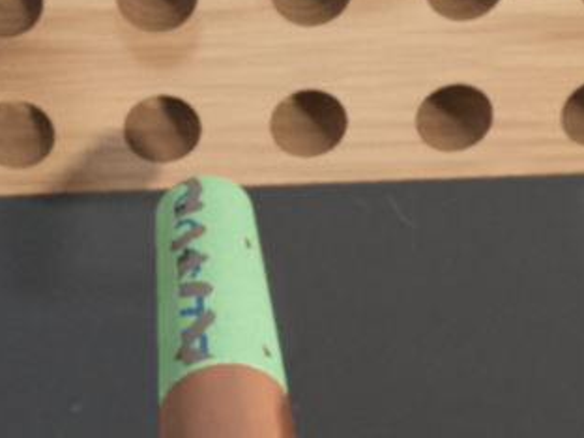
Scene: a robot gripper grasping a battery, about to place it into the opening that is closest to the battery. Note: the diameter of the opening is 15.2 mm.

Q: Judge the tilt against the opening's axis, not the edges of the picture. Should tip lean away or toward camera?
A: away

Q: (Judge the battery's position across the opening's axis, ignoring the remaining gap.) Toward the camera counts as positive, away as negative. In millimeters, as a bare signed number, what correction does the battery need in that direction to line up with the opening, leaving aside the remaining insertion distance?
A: -6.3

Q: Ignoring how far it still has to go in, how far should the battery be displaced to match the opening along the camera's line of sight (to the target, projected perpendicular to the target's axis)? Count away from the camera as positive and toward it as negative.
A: +6.3 mm

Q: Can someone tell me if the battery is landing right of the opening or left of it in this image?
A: It's landing right of it.

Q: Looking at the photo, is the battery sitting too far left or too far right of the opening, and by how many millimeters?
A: Too far right, 6.4 mm
